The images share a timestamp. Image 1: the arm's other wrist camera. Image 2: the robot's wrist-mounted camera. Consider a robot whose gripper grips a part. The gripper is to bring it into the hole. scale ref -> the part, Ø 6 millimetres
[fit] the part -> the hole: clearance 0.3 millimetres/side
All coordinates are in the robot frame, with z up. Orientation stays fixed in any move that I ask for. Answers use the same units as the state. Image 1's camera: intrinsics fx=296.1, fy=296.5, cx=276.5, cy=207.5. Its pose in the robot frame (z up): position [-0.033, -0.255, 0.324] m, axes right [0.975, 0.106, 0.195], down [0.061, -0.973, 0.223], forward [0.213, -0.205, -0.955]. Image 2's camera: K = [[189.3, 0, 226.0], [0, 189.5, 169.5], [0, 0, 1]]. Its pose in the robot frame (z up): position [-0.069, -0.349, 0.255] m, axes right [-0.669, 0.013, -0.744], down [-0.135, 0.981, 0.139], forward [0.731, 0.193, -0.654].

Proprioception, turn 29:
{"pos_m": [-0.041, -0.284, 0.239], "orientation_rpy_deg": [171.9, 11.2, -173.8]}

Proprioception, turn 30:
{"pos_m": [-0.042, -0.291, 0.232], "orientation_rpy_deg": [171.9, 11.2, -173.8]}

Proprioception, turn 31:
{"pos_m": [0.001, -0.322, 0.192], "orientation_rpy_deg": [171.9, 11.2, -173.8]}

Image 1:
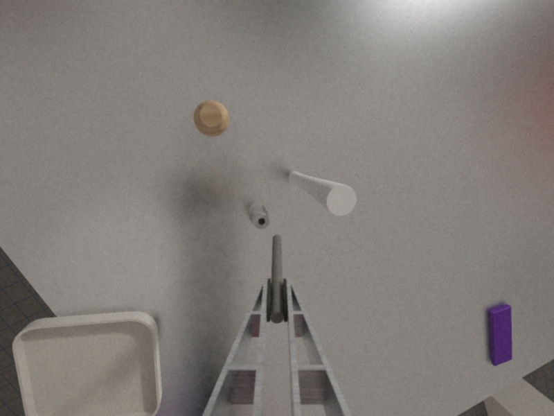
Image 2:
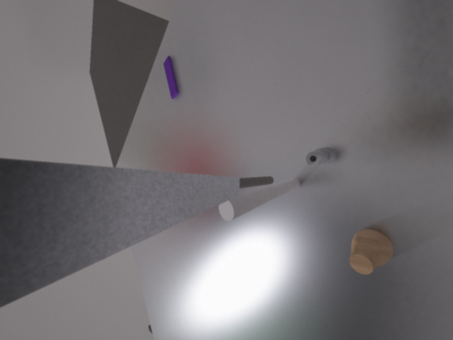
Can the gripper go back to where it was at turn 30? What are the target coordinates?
[-0.042, -0.291, 0.232]
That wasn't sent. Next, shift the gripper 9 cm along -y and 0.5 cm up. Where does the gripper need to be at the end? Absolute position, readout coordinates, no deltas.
[0.001, -0.412, 0.197]
